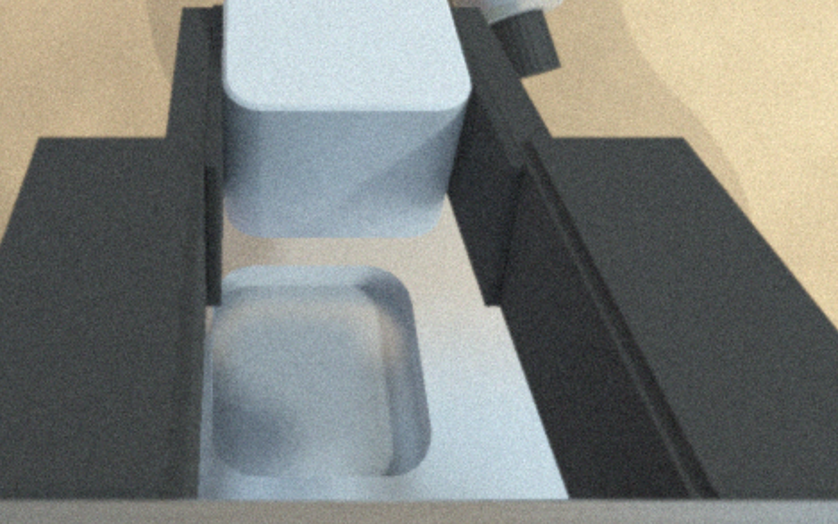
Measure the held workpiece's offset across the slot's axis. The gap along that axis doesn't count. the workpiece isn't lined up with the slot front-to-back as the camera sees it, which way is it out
back, away from the camera
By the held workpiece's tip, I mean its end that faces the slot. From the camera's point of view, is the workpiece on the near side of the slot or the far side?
The far side.
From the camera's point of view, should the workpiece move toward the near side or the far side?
Toward the near side.
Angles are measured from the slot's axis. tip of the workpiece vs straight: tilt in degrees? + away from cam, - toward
-5°
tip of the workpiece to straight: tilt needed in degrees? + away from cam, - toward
+5°
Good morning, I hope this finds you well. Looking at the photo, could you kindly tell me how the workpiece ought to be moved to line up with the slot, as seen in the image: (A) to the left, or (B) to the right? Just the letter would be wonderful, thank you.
B
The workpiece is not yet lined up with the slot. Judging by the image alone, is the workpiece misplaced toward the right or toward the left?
Toward the left
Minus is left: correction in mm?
2.2 mm
